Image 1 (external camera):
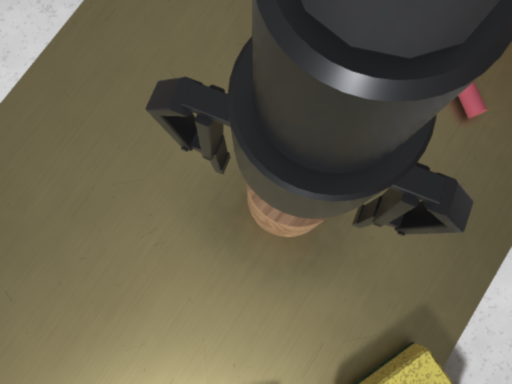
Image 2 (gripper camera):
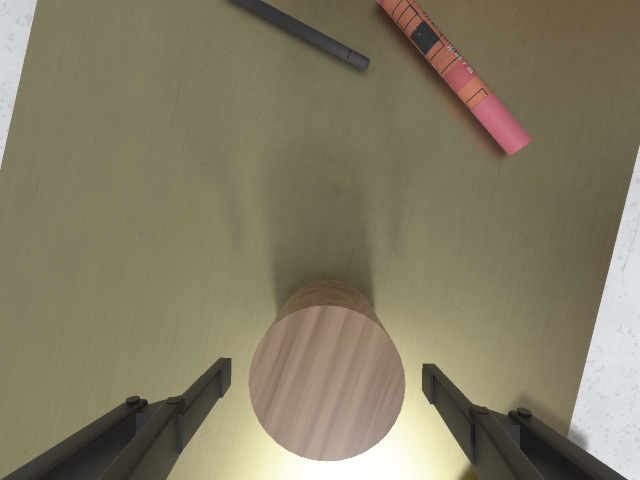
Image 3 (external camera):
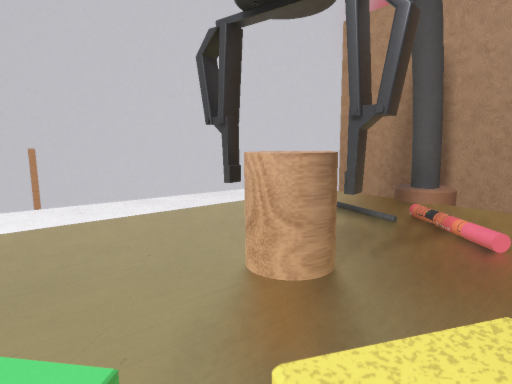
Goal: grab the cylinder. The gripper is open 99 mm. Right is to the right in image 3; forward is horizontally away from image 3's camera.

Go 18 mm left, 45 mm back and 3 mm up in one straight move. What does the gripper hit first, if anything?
Nothing
